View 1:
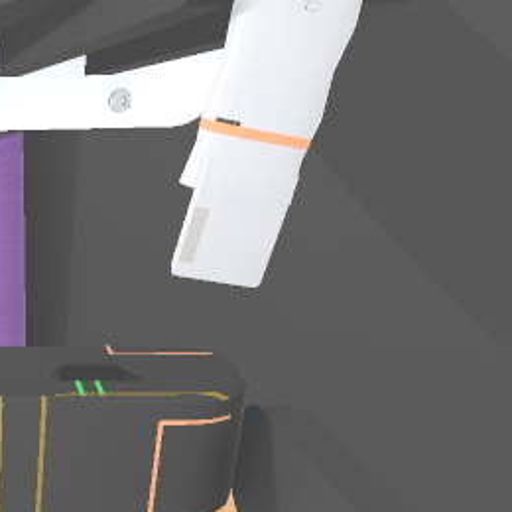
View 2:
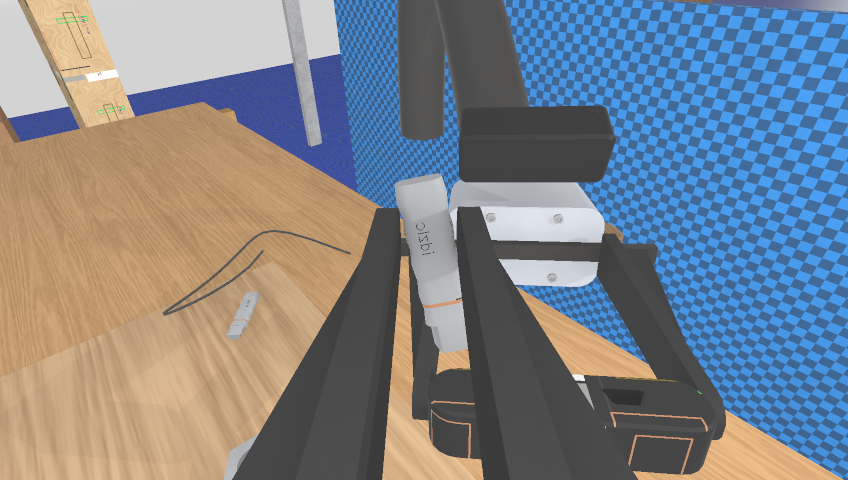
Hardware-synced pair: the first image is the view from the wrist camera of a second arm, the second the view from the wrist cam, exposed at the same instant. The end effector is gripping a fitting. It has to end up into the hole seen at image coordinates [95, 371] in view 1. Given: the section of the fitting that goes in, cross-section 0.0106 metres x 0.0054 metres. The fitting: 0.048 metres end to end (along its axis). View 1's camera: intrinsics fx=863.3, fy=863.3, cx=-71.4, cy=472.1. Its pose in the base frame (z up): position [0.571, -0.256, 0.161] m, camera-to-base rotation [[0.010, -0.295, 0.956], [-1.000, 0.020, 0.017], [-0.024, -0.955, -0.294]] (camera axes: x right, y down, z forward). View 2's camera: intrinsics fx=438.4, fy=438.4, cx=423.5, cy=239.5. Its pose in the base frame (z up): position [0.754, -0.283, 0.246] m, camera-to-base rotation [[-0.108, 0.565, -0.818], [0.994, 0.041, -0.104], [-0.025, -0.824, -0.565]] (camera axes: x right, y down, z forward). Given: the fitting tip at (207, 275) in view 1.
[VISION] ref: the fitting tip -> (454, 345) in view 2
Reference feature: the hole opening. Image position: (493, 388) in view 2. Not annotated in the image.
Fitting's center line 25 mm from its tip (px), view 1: (289, 30)
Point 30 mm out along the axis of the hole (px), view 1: (118, 104)
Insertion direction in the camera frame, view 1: [0.01, 0.89, 0.46]
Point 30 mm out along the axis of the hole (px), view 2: (498, 296)
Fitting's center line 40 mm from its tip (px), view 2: (424, 211)
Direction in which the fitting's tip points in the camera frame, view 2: [0.20, 0.91, 0.37]
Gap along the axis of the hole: 12 mm
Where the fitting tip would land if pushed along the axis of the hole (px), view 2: (453, 380)
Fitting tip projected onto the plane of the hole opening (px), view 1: (193, 377)
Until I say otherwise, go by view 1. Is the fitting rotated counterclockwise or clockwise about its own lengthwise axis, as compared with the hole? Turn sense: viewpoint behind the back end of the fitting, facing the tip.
Counterclockwise
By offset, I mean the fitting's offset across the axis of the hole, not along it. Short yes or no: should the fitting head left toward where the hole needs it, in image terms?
Yes
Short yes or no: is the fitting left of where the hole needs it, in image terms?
No
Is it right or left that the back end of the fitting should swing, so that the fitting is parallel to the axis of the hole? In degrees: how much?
Left, 10.5°
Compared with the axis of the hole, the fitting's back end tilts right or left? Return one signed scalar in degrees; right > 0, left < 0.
10.5
